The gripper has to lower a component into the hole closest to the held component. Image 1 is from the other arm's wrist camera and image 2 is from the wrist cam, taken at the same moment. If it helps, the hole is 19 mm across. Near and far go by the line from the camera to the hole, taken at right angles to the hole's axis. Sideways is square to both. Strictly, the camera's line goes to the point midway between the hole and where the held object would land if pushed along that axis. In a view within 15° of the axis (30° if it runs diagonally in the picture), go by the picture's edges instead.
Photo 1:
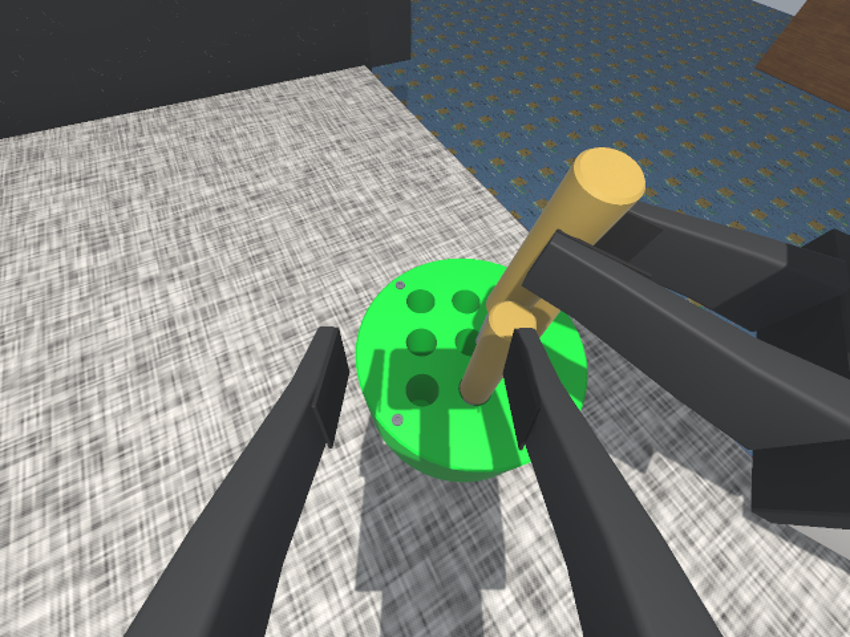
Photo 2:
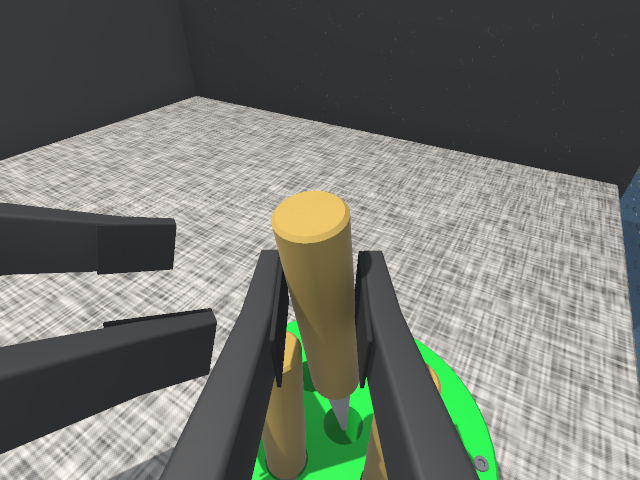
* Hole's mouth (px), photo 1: [470, 342]
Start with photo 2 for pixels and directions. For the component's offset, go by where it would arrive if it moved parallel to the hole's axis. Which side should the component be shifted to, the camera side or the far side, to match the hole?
The far side, 4 mm.
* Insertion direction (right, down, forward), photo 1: [-0.04, 0.51, 0.86]
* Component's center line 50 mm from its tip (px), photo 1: [503, 308]
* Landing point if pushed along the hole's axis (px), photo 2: [343, 432]
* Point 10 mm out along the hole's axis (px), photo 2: [344, 413]
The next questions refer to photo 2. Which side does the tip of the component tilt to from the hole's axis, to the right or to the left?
Right
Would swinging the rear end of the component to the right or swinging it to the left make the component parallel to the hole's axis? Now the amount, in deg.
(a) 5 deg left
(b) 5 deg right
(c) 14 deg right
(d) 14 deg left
b
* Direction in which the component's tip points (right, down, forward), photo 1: [-0.09, 0.37, 0.92]
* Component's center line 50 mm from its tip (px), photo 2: [336, 378]
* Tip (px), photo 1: [477, 341]
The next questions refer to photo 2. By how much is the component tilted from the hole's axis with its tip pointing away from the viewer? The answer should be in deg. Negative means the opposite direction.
+8
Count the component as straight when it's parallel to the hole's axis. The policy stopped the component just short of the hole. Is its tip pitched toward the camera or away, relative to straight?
Its tip is pitched away from the camera.
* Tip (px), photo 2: [343, 427]
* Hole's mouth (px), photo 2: [343, 423]
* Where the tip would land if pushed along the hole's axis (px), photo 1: [475, 345]
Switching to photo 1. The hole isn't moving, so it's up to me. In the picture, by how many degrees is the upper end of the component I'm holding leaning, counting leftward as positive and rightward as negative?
-6°
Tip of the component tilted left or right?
Left
